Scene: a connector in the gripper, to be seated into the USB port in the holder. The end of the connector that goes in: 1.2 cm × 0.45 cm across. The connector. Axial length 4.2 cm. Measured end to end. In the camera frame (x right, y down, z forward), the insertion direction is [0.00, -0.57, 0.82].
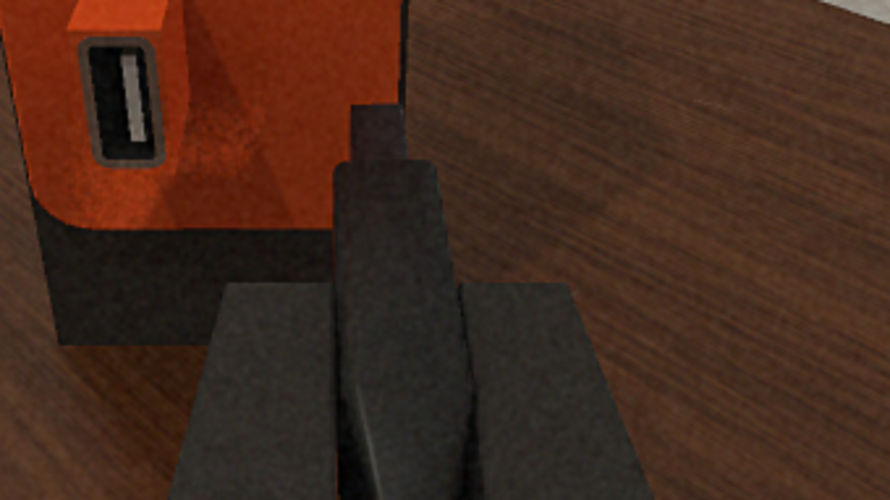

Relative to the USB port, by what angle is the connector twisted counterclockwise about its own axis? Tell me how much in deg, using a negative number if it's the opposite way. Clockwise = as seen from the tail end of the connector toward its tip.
0

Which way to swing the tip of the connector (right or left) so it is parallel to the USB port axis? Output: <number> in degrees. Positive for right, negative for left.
+1

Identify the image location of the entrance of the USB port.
(122, 104)

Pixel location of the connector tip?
(374, 159)

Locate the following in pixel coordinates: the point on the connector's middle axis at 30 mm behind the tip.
(397, 408)

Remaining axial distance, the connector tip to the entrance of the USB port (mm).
9 mm

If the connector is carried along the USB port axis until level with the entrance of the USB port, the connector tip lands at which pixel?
(372, 108)

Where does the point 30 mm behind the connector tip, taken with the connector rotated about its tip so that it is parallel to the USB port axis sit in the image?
(387, 408)
